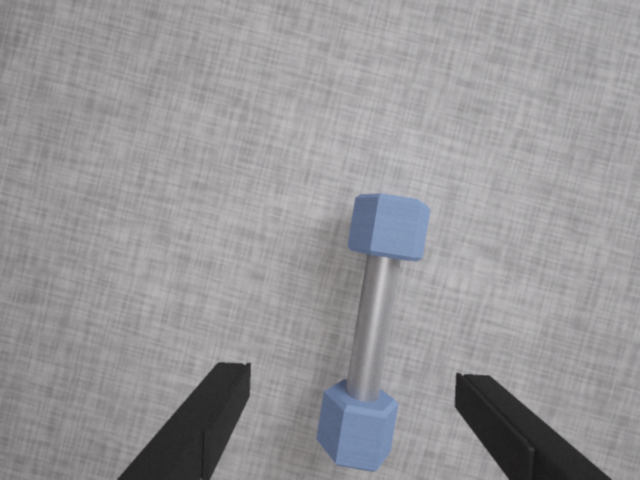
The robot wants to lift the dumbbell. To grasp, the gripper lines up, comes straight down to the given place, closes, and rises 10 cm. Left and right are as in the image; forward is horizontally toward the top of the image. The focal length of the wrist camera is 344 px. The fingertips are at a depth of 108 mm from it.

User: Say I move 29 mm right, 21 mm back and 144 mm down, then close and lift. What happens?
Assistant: It's held firmly, and lifts cleanly.

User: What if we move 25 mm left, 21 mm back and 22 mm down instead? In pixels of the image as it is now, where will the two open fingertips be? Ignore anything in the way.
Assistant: [197, 409] and [365, 418]

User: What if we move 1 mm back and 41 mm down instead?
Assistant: [271, 342] and [419, 349]
